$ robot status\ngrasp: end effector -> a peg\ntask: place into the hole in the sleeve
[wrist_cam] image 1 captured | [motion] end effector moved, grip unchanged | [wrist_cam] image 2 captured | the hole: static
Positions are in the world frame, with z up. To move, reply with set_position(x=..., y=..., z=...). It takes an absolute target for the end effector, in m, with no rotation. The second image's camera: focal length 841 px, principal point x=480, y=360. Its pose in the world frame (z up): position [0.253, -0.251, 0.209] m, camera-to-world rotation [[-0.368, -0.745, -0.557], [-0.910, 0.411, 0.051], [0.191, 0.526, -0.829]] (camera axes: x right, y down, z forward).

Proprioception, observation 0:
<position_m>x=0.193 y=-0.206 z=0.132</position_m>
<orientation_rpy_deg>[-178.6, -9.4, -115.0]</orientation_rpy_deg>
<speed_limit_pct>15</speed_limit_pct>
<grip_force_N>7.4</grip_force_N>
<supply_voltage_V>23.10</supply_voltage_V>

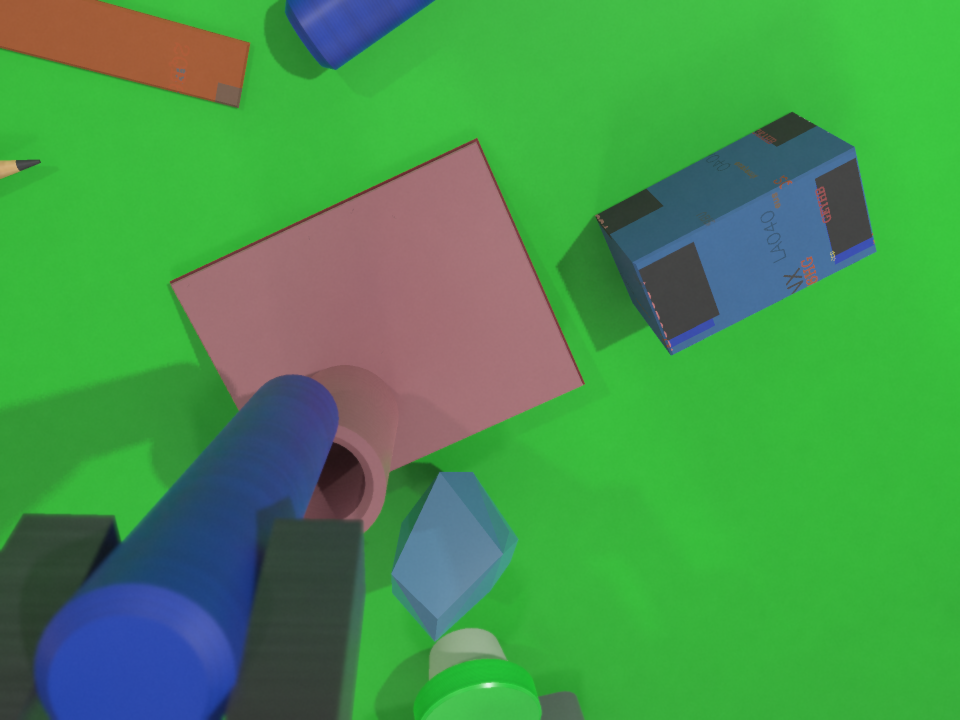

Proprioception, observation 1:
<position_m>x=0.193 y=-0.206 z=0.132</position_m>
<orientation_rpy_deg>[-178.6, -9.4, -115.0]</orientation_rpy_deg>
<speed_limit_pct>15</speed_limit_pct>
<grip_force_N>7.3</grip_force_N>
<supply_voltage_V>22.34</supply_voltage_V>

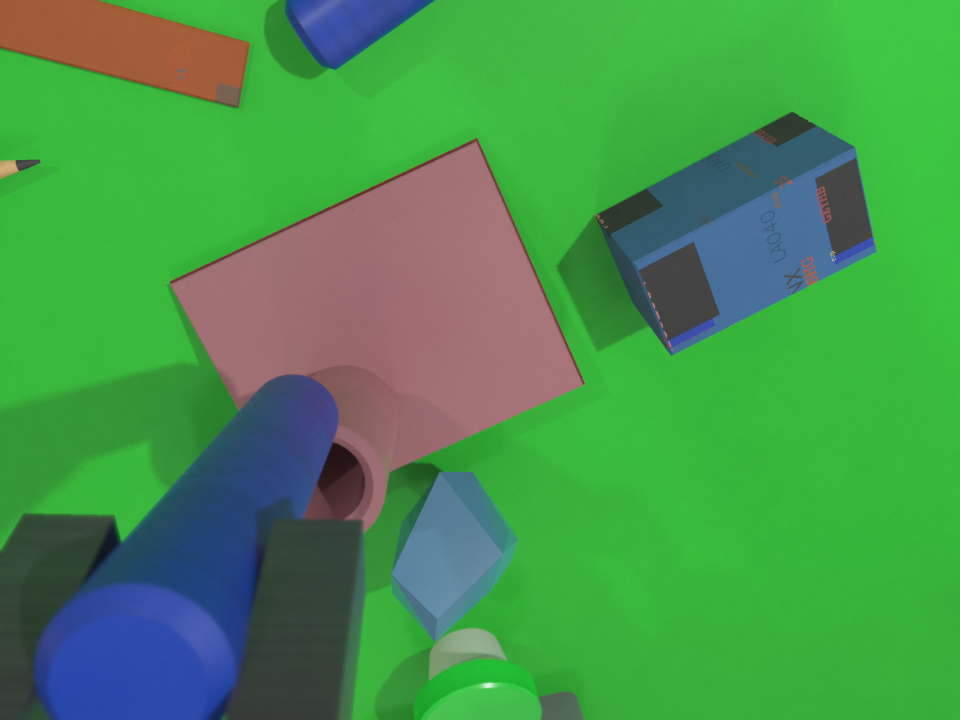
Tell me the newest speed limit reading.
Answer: 15%

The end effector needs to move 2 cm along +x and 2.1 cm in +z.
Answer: set_position(x=0.213, y=-0.206, z=0.153)
